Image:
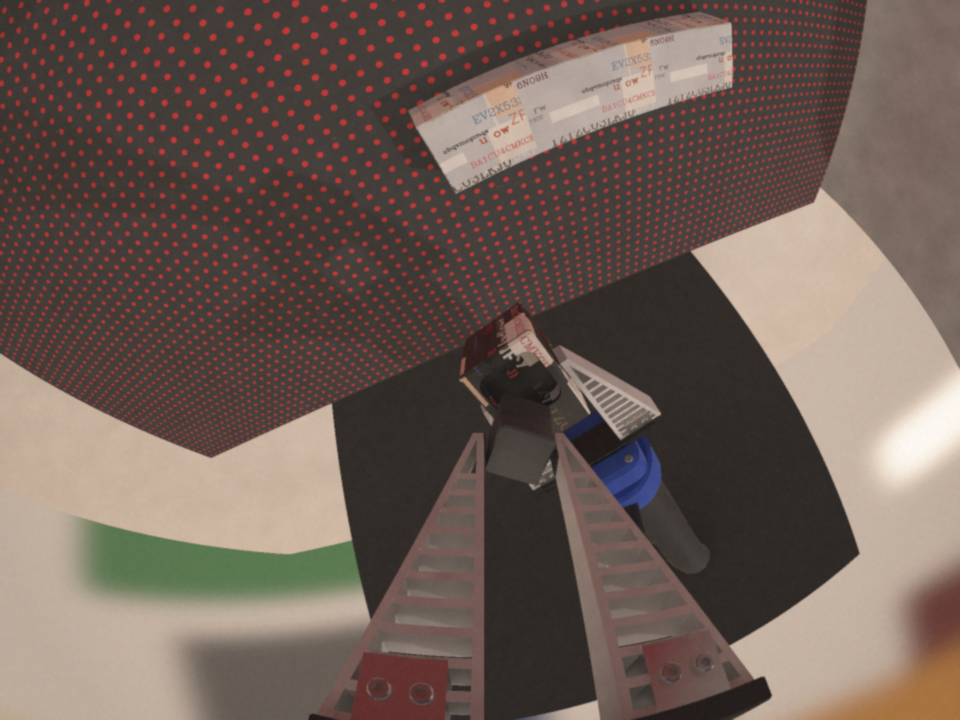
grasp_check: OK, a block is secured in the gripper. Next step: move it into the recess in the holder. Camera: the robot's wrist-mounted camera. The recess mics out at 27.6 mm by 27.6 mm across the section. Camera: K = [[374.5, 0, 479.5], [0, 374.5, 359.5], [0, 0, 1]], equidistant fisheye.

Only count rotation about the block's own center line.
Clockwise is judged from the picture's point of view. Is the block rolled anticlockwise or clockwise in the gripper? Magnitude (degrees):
clockwise, 16 degrees
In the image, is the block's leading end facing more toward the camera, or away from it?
away
